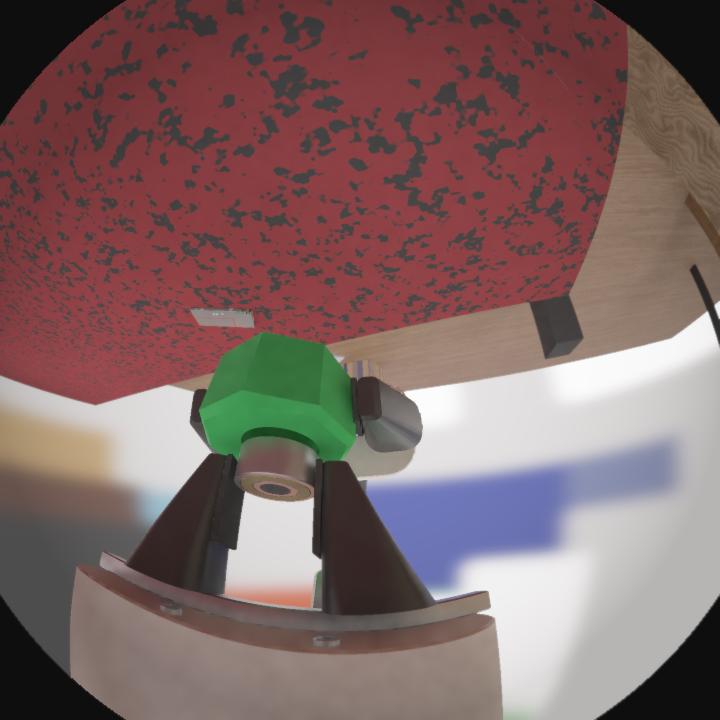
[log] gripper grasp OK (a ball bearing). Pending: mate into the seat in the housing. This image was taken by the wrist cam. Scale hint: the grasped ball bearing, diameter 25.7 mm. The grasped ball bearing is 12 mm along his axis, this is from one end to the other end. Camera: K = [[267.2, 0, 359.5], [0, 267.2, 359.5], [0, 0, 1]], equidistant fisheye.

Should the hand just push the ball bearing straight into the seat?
Yes. It's lined up and straight, so push it straight in.
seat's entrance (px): (279, 448)
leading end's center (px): (279, 456)
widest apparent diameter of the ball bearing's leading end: 78 px
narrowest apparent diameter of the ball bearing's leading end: 34 px
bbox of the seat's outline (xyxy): [240, 427, 319, 465]
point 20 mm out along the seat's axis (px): (272, 506)
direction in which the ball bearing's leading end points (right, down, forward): [-0.05, -0.68, 0.73]
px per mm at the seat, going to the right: 3.0
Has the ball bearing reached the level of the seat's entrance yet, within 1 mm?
no
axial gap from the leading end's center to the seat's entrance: 2.9 mm
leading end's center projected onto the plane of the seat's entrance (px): (280, 448)
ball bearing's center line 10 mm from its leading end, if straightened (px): (275, 484)
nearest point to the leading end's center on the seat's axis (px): (278, 456)
